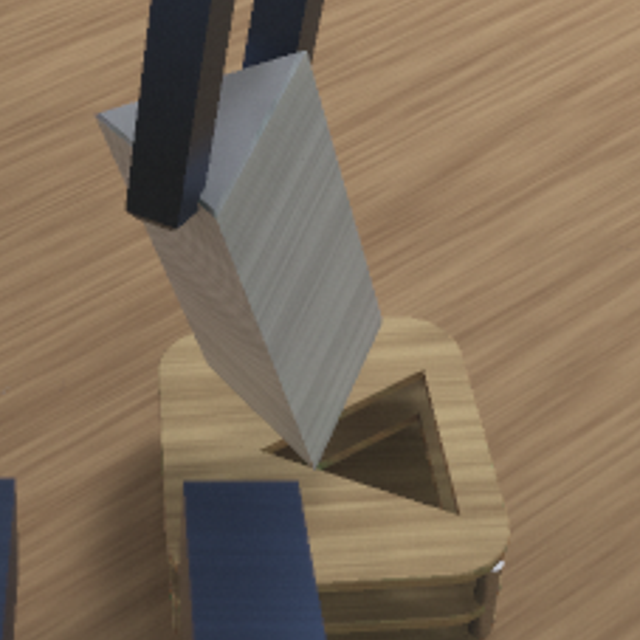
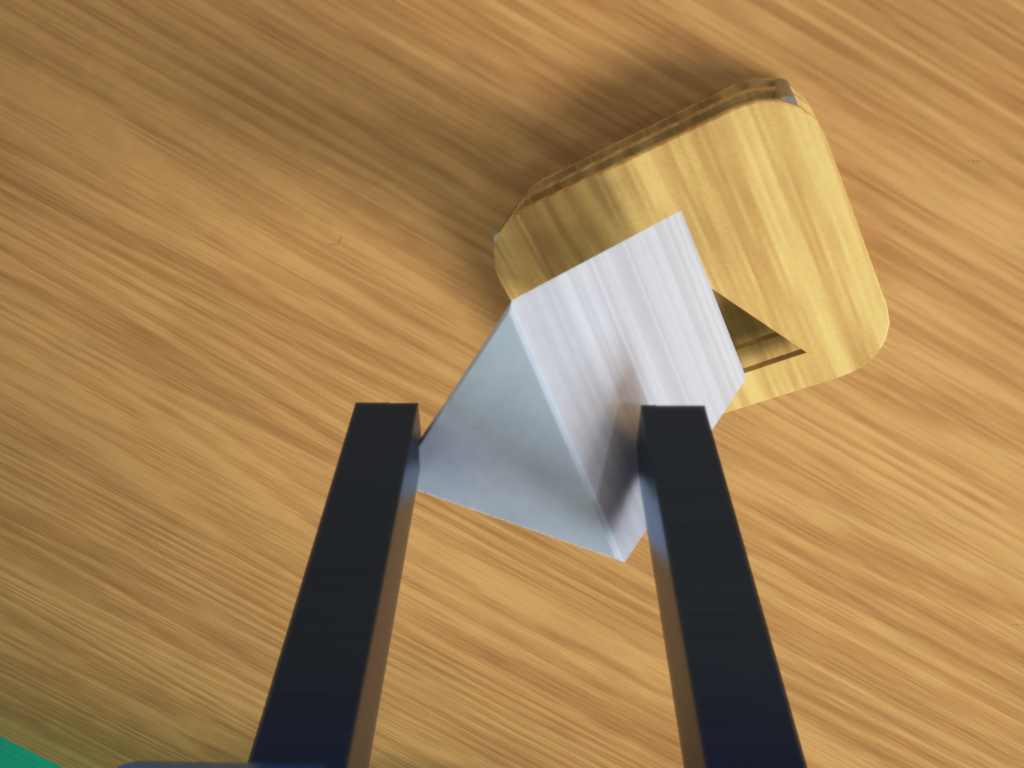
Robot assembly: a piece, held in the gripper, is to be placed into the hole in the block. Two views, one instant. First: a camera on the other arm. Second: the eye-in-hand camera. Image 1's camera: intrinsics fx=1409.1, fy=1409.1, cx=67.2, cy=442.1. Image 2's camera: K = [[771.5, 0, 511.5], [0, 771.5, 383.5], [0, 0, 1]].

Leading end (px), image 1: (301, 386)
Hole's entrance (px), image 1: (380, 442)
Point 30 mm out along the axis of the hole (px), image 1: (387, 344)
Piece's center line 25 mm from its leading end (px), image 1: (275, 317)
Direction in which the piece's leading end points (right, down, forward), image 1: [0.34, 0.55, 0.76]
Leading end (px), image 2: (667, 310)
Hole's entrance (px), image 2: (696, 340)
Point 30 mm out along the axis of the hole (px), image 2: (693, 399)
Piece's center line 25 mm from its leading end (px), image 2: (631, 342)
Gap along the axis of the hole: 18.6 mm
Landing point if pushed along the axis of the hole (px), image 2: (671, 279)
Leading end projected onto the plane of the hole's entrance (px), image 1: (300, 445)
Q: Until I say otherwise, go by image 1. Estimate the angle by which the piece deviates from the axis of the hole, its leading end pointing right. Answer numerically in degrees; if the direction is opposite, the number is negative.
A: 13
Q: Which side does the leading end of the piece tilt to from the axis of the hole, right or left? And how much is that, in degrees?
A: 13° right
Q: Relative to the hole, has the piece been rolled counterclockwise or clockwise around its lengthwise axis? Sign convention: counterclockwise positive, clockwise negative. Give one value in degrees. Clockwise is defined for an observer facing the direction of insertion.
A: -30
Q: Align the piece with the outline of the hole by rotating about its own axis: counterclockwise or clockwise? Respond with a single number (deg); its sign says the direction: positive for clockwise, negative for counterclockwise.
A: -30
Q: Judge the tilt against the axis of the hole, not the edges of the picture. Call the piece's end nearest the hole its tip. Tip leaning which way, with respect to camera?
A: Away from the camera.
